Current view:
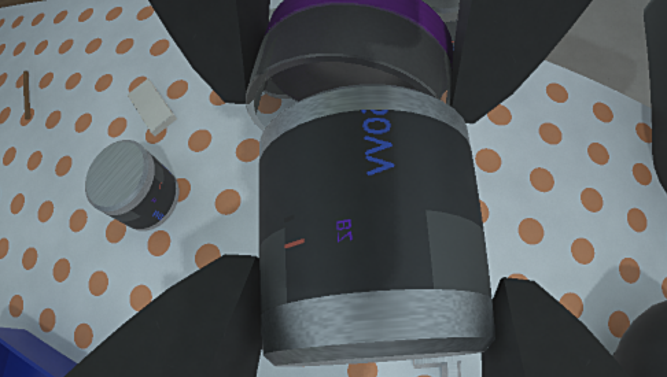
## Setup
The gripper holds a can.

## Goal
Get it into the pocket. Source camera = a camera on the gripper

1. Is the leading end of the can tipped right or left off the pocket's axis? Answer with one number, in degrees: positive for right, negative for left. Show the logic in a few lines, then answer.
Leading end at [363, 138]
30 mm back along its center line: [374, 285]
If it were straight, that would be at [342, 284]
The difference has a component of 32.4 px right
At about 5.55 px/mm, that's 32.4 / 5.55 = 5.8 mm
Its rear end leans asin(5.8 / 30) = 11° that way, so its leading end points left
Answer: -11
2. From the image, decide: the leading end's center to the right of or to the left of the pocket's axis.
right
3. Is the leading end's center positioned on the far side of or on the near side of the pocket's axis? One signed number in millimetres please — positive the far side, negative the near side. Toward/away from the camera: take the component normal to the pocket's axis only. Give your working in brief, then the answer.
Leading end at [363, 138], pocket at [345, 120]
Gap along the axis ≈ 10.7 mm
Pushed straight in, it lands at [370, 96]
Its miss has a component of 27.1 px to the near side
Scale that way ≈ 2.43 px/mm
Offset = 27.1 / 2.43 = 11.2 mm
Answer: -11.2
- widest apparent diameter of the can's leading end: 186 px
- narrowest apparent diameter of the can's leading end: 92 px
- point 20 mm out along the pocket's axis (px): [332, 197]
